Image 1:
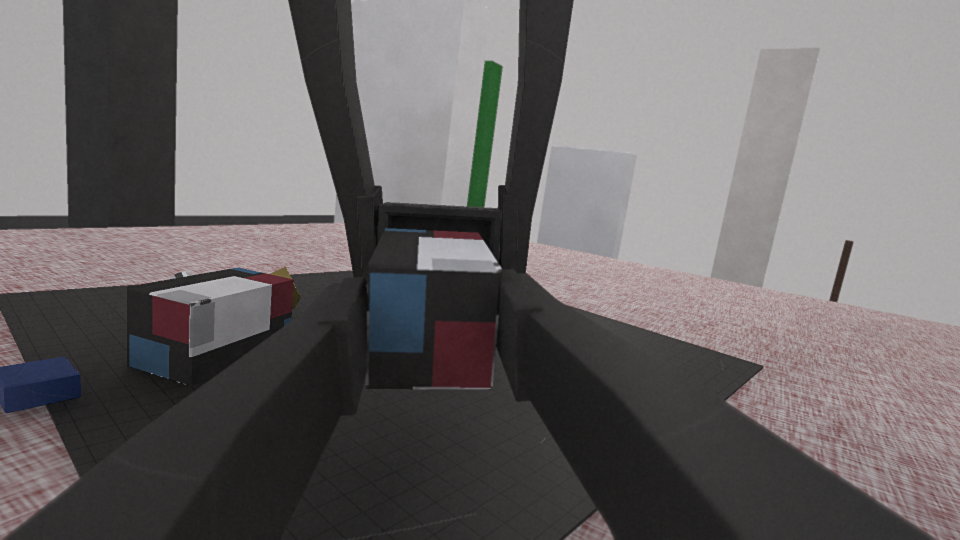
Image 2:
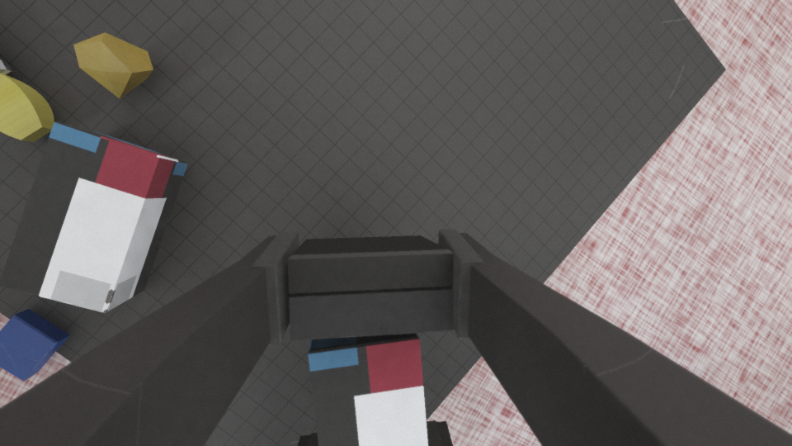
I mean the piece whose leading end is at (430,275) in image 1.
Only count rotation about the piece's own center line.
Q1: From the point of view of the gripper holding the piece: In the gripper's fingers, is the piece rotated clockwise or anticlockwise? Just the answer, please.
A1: Clockwise
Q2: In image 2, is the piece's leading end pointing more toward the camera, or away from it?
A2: Toward
